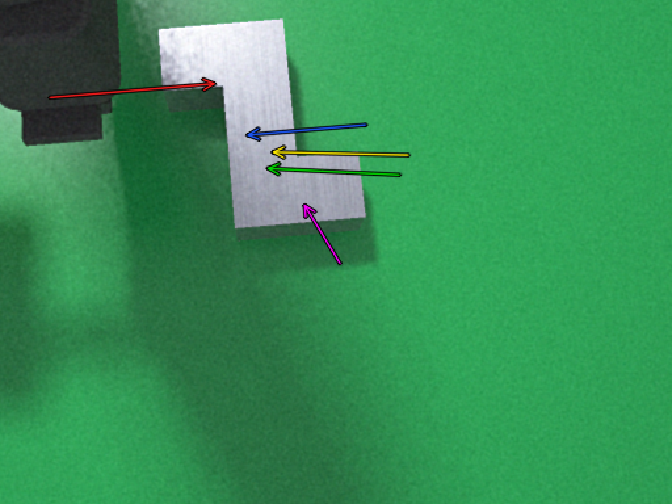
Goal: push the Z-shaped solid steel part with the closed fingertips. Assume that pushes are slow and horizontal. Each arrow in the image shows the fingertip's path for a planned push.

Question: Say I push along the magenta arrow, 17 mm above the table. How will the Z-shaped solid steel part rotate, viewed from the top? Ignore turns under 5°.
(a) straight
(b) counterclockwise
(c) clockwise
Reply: a

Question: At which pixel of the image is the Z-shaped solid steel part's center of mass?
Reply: [259, 130]

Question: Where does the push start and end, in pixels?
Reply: From [340, 263] to [304, 205]
